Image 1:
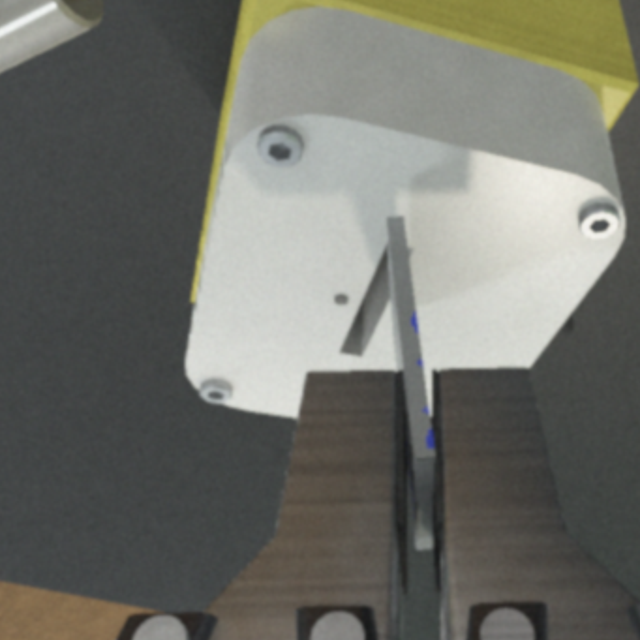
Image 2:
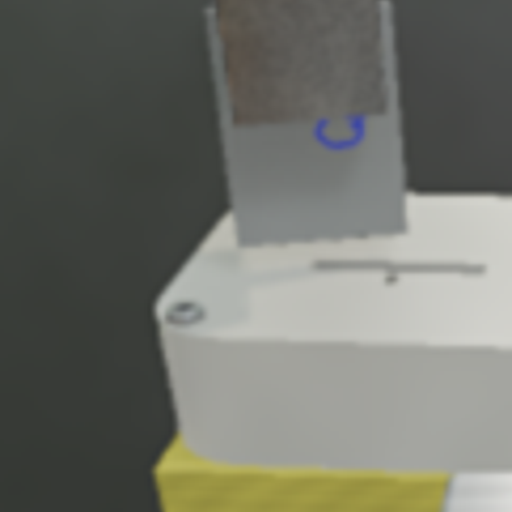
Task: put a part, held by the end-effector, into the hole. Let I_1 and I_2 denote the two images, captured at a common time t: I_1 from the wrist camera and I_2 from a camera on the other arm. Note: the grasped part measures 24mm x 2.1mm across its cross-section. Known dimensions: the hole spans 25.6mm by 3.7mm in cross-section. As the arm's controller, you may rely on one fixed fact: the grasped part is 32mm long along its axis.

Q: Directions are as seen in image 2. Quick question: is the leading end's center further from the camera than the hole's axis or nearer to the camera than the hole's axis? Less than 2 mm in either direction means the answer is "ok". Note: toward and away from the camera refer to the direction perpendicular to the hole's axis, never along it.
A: further

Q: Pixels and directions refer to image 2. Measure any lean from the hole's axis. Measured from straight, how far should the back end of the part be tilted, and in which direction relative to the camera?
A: 5°, toward the camera

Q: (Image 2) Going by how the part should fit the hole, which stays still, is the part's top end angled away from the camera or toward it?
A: The top end is angled 5 degrees away from the camera.

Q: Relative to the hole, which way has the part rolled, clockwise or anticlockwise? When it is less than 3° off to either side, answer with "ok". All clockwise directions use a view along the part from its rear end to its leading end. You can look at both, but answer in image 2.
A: anticlockwise

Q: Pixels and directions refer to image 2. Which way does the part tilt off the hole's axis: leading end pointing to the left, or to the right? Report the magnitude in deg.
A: left, 1°

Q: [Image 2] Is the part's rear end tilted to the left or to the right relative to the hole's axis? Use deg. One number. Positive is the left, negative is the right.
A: -1
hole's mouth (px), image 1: (373, 304)
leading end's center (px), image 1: (397, 279)
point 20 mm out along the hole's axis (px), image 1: (371, 428)
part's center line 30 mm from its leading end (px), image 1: (423, 492)
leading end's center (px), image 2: (323, 239)
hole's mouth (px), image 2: (398, 266)
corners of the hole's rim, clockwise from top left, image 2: (314, 259), (488, 264), (484, 274), (307, 269)
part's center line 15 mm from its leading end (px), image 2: (312, 134)
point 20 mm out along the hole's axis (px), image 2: (385, 131)
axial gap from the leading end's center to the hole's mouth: 4 mm
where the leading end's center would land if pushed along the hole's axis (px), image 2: (326, 264)
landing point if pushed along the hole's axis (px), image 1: (397, 257)

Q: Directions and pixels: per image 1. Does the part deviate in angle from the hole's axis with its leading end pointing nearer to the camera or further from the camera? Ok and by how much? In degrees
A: nearer, 1°

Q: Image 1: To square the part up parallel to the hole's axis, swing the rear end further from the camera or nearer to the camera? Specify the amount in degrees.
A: nearer, 1°

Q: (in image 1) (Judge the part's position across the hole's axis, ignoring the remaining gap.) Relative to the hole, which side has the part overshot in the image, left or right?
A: Right

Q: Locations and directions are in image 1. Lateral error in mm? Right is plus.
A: 3 mm
